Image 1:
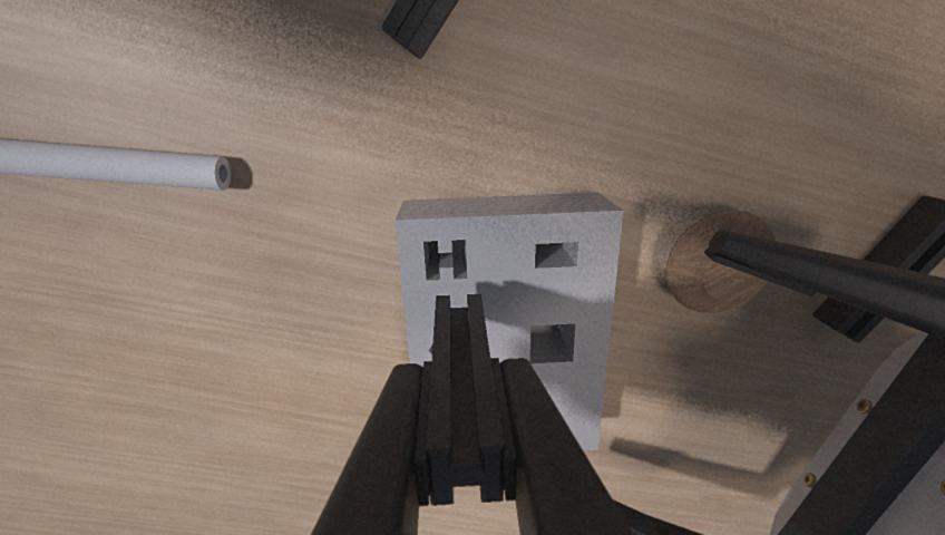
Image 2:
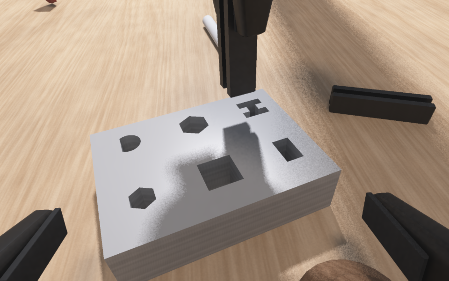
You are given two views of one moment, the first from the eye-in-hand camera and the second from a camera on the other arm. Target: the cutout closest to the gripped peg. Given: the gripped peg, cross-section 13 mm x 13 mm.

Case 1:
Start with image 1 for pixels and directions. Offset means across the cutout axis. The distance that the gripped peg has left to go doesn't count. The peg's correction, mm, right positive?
-3.9 mm

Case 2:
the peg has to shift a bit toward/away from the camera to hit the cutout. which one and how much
toward, 10.1 mm

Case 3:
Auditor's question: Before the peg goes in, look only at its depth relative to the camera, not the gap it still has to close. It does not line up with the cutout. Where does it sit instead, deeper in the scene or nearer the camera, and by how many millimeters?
Deeper in the scene, 10.1 mm

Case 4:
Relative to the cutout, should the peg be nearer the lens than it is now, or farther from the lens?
Nearer
